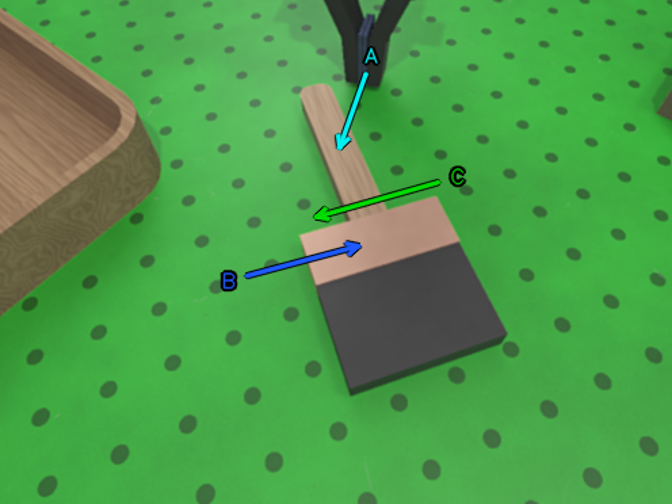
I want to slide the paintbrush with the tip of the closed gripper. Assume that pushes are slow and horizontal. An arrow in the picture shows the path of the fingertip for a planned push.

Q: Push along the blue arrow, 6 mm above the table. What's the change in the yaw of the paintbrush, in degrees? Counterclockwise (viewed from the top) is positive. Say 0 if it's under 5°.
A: 0
